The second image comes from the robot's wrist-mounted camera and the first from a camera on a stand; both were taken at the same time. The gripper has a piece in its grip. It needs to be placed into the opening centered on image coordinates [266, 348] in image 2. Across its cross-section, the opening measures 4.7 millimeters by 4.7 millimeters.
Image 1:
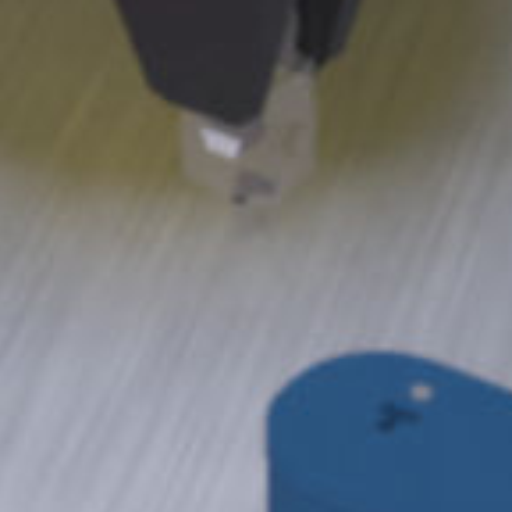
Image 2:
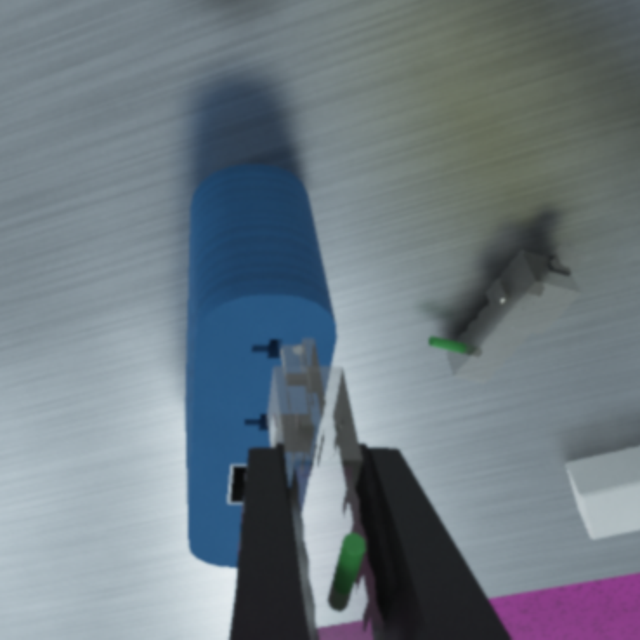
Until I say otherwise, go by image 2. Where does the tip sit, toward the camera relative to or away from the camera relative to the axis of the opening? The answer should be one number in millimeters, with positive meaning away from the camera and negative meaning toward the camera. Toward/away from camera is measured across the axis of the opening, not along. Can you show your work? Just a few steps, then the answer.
Image 2: tip at (296, 347), opening at (266, 348)
Image 1: tip at (249, 232), opening at (392, 419)
Let g be the gap along the axis, d the offset away from image 2's camera, and s the offset to the right in image 2
s ≈ 4.3 mm
In image 2 it looks 0.3 mm out along the axis: 0.77 g + 0.63 d - 0.01 s = 0.3
In image 1 it looks -14.4 mm across the axis (right is positive): 0.91 d + 0.4 s = -14.4
Solving: g = 14.9 mm, d = -17.7 mm
So: -17.7
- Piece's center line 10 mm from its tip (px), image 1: (248, 147)
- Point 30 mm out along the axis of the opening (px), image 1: (393, 163)
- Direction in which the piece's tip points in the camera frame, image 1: [-0.02, 0.85, 0.53]
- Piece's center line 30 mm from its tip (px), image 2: (333, 576)
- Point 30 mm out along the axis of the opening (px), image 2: (289, 529)
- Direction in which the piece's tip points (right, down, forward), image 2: [0.00, -0.62, 0.78]
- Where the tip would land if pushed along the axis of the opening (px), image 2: (283, 267)
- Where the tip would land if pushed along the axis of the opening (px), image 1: (252, 355)
